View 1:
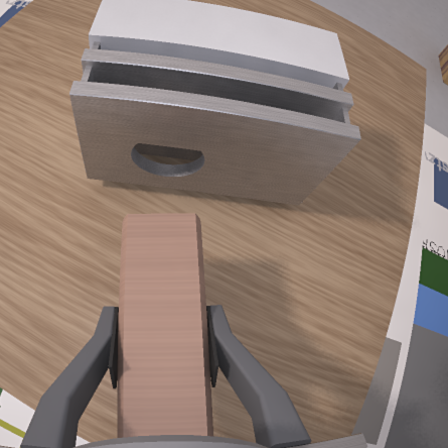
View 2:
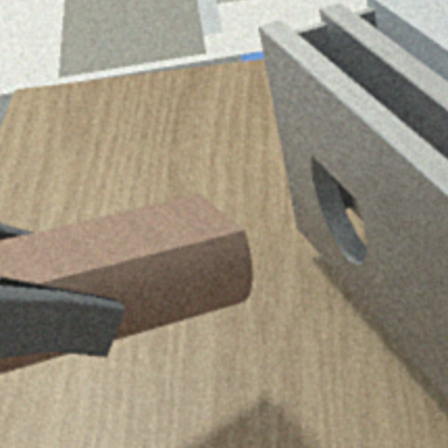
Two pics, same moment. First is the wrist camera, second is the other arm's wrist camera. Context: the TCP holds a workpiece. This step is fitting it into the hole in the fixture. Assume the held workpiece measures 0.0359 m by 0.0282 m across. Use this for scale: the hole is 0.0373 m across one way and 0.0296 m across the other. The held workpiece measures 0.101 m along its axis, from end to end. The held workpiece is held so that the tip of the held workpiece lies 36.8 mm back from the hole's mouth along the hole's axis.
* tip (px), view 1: [161, 225]
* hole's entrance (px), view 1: [167, 158]
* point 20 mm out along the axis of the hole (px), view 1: [163, 194]
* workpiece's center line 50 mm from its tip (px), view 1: [162, 333]
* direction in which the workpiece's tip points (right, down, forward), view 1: [-0.04, -0.86, 0.50]
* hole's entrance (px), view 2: [338, 207]
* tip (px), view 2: [224, 243]
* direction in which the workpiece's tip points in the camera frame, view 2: [0.81, -0.28, 0.52]
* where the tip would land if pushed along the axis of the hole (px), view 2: [338, 202]
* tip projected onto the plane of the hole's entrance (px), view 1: [169, 156]

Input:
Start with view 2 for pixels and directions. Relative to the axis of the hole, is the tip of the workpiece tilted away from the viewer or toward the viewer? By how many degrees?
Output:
away, 10°

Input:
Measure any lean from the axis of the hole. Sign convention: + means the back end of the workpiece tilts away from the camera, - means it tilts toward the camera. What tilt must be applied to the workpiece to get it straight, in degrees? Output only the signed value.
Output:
+10

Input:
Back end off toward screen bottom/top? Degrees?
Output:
Toward screen top, 5°

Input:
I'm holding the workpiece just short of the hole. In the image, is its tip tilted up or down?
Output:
Down

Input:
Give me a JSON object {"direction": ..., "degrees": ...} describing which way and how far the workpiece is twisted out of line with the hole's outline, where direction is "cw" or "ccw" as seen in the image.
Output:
{"direction": "ccw", "degrees": 5}

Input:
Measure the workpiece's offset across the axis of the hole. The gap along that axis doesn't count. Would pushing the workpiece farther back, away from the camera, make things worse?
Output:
No

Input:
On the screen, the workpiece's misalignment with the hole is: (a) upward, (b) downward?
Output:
(a) upward

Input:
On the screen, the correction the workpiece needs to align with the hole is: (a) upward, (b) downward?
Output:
(b) downward
